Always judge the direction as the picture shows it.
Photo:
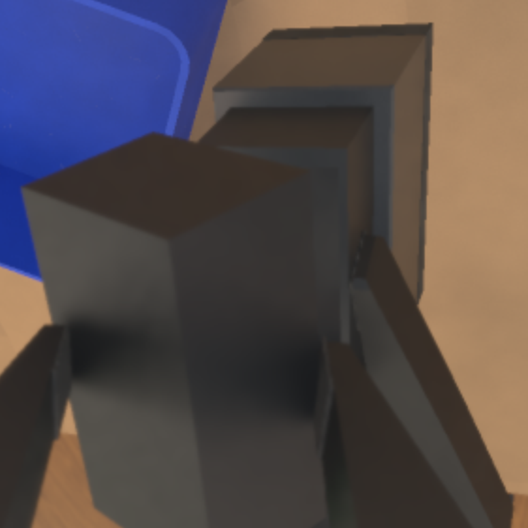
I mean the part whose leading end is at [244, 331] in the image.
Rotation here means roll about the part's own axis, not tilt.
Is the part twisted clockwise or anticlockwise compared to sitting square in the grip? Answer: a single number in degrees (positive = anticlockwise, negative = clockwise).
14

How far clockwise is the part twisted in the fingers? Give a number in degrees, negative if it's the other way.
-14
